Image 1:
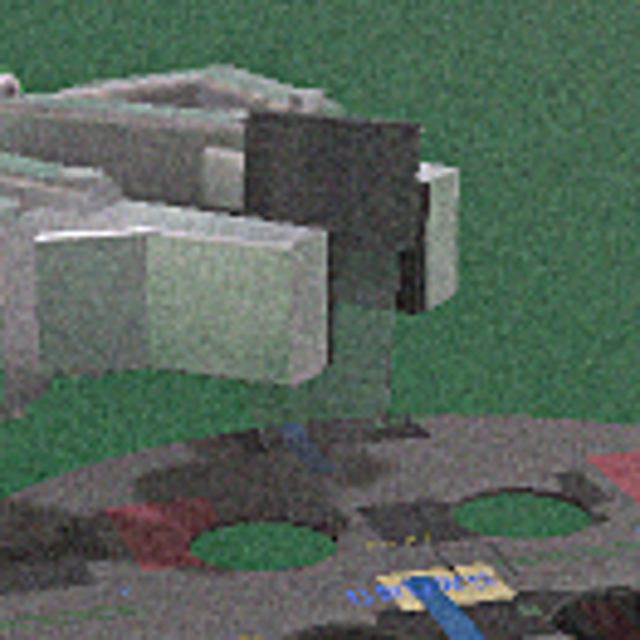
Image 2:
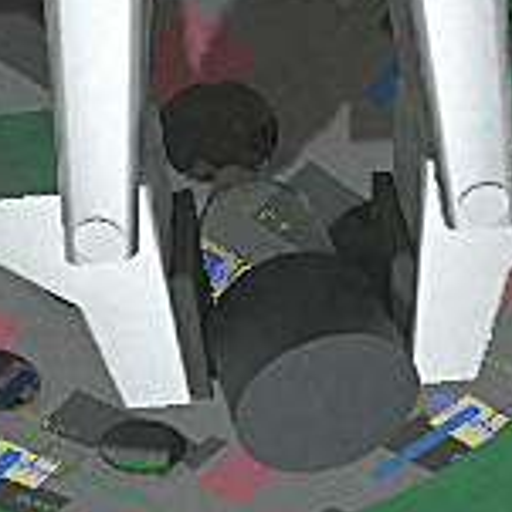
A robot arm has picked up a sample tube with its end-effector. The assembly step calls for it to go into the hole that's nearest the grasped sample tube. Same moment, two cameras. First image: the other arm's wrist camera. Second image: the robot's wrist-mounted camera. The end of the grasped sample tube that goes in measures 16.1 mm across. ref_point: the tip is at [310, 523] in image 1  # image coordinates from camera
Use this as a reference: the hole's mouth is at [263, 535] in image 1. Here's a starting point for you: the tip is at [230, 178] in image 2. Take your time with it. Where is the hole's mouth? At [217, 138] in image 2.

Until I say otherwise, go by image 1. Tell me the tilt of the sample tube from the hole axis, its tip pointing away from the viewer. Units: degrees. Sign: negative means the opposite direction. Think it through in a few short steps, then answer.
If it were straight, the sample tube would be seen about 68° from end-on
It's seen about 79° from end-on
Its tail end leans 79 - 68 = 11° away from the viewer, so its tip points toward the viewer
So: -11

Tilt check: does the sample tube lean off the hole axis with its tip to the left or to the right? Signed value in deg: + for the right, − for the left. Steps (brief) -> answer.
Tip at [310, 523]
30 mm back along its center line: [326, 258]
If it were straight, that would be at [313, 268]
The difference has a component of 13.3 px to the right
At about 9.14 px/mm, that's 13.3 / 9.14 = 1.5 mm
Its tail end leans asin(1.5 / 30) = 3° that way, so its tip points to the left
So: -3

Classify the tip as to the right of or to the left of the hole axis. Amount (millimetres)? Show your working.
Tip at [310, 523], hole at [263, 535]
Gap along the axis ≈ 2.1 mm
Pushed straight in, it lands at [310, 540]
Its miss has a component of 46.5 px to the right
Scale that way ≈ 8.92 px/mm
Offset = 46.5 / 8.92 = 5.2 mm
So: Right, 5.2 mm

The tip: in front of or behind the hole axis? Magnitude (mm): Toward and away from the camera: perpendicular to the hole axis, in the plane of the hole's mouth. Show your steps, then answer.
Image 1: tip at [310, 523], hole at [263, 535]
Image 2: tip at [230, 178], hole at [217, 138]
Let g be the gap along the axis, d the offset away from image 1's camera, and s the offset to the right in image 1
s ≈ 5.2 mm
In image 1 it looks 1.3 mm out along the axis: 0.92 g + 0.38 d = 1.3
In image 2 it looks 1.6 mm across the axis (right is positive): 0.83 d + 0.56 s = 1.6
Solving: g = 2.1 mm, d = -1.6 mm
So: In front, 1.6 mm
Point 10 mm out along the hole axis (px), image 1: [264, 452]
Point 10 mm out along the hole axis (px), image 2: [218, 180]
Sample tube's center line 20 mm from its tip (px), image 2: [265, 260]
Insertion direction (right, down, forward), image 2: [-0.04, -0.68, 0.73]
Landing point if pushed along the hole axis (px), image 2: [229, 169]

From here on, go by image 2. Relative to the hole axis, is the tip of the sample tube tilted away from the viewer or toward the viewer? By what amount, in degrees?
Away, 4 degrees

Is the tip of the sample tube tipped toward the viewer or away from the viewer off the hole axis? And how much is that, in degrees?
Away, 4 degrees

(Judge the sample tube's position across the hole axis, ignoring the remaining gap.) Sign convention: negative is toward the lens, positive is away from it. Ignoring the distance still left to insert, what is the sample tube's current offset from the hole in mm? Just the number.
5.2

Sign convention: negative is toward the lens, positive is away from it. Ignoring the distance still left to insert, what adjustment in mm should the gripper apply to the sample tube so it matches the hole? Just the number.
-5.2
